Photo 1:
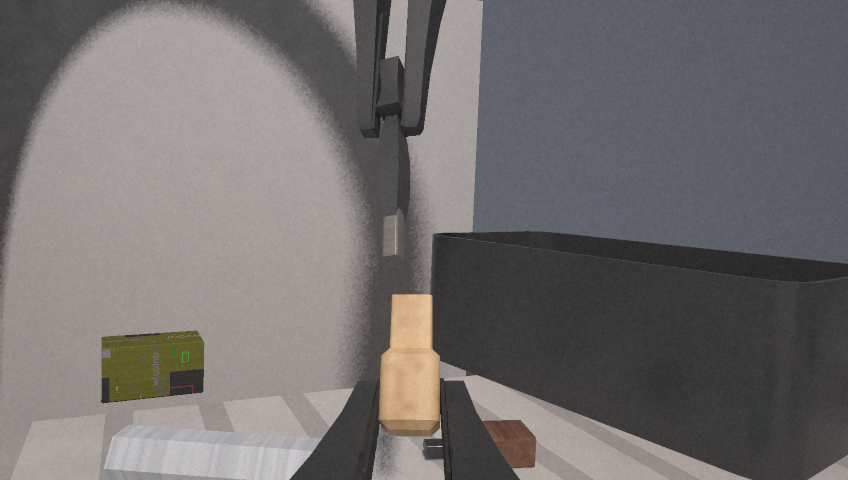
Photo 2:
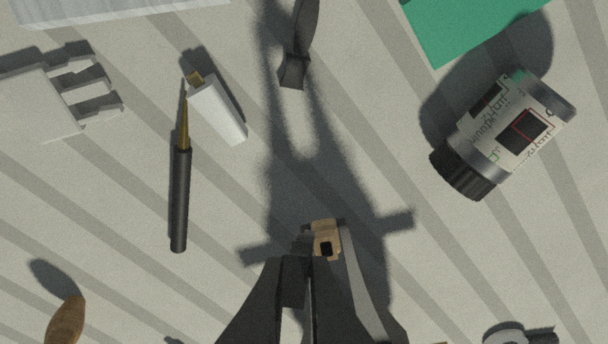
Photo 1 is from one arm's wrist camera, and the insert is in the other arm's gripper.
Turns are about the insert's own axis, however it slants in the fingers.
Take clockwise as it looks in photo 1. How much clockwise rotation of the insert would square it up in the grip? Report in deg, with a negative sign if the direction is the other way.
8
